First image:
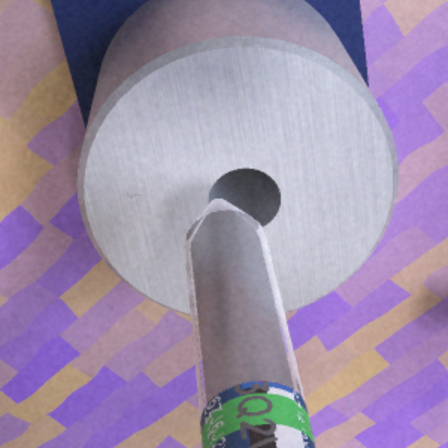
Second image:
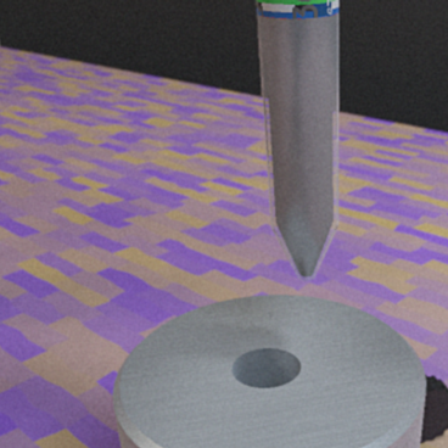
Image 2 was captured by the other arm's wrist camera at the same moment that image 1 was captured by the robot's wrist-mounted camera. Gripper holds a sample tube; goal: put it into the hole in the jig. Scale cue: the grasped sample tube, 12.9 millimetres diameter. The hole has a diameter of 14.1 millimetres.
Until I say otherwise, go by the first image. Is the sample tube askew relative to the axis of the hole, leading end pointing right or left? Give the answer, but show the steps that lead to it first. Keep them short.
Leading end at (218, 206)
50 mm back along its center line: (255, 428)
If it were straight, that would be at (236, 420)
The difference has a component of 17.9 px right
At about 8.48 px/mm, that's 17.9 / 8.48 = 2.1 mm
Its tail end leans asin(2.1 / 50) = 2° that way, so its leading end points left
Final answer: left
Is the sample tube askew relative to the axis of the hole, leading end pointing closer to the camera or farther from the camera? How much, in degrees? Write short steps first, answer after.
Leading end at (218, 206)
50 mm back along its center line: (255, 428)
If it were straight, that would be at (236, 420)
The difference has a component of 10.0 px farther from the camera
At about 5.91 px/mm, that's 10.0 / 5.91 = 1.7 mm
Its tail end leans asin(1.7 / 50) = 2° that way, so its leading end points closer to the camera
Final answer: 2° closer
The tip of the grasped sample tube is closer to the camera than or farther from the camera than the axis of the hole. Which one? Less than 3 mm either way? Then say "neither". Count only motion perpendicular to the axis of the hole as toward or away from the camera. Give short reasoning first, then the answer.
The first image: leading end at (218, 206), hole at (244, 200)
The second image: leading end at (306, 277), hole at (266, 367)
Let g be the gap along the axis, d the offset away from the first image's camera, and s the offset to the right in the first image
s ≈ -4.8 mm
In the first image it looks 0.3 mm out along the axis: 0.5 g + 0.87 d + 0.03 s = 0.3
In the second image it looks 17.5 mm out along the axis: 0.82 g - 0.07 d - 0.57 s = 17.5
Solving: g = 17.2 mm, d = -9.4 mm
Final answer: closer
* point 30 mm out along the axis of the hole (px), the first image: (258, 293)
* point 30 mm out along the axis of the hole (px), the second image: (260, 230)
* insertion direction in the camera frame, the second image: [-0.01, 0.88, 0.48]
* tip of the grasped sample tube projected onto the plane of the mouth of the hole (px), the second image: (306, 349)
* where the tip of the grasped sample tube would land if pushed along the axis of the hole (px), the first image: (214, 160)
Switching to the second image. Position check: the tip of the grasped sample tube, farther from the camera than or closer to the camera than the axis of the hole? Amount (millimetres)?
6.3 mm farther
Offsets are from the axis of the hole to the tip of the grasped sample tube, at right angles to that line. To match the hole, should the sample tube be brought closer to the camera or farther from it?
Closer
